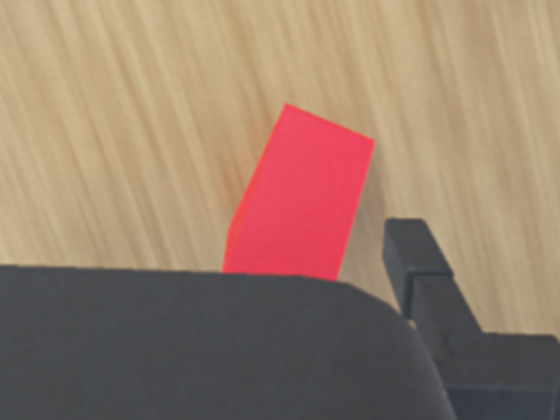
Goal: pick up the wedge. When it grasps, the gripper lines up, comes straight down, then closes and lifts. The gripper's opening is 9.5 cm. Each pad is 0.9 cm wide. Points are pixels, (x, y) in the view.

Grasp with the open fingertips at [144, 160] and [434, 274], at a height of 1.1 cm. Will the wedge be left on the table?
No
